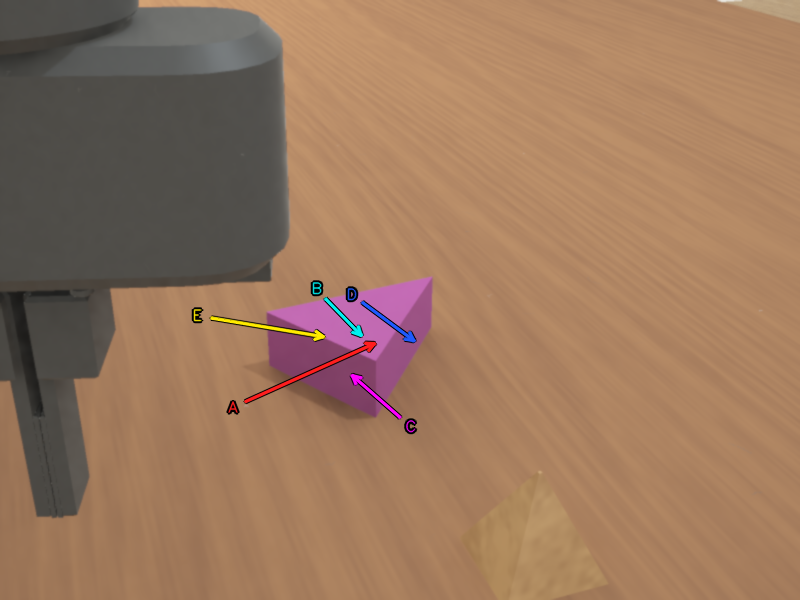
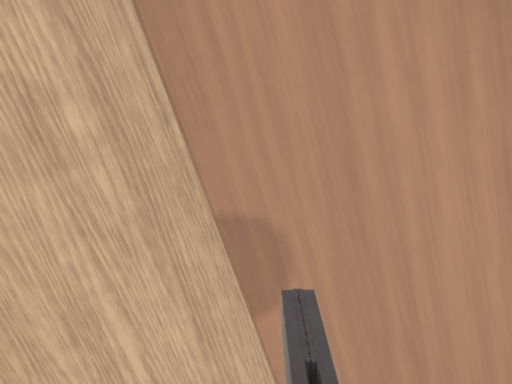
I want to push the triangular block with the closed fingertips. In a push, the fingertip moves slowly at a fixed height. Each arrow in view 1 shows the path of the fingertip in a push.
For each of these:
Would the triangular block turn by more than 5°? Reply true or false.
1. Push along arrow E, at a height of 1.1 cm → true
